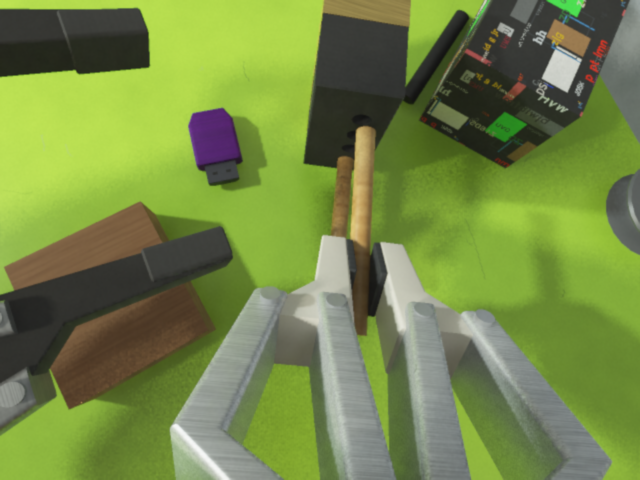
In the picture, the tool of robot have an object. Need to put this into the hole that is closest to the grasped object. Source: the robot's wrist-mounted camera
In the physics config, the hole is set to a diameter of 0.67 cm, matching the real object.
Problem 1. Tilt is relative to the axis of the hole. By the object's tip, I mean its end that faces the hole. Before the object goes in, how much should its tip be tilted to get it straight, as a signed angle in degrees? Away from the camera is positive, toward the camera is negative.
-1.7°
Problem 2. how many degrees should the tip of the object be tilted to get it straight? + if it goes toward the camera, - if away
+1.7°
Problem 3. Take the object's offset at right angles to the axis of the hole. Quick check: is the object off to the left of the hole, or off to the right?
It's off to the right.
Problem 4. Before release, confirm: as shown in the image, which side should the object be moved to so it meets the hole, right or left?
Left
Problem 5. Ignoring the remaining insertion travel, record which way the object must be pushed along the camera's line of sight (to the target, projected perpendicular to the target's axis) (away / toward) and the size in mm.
Toward, 2.8 mm
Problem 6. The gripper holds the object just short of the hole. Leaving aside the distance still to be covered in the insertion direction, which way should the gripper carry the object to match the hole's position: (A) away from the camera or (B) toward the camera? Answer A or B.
B
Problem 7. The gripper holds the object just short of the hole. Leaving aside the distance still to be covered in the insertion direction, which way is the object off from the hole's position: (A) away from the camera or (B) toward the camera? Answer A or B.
A
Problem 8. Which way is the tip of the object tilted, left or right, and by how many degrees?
Left, 1.6 degrees
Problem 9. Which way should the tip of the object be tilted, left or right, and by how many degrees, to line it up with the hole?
Right, 1.6 degrees
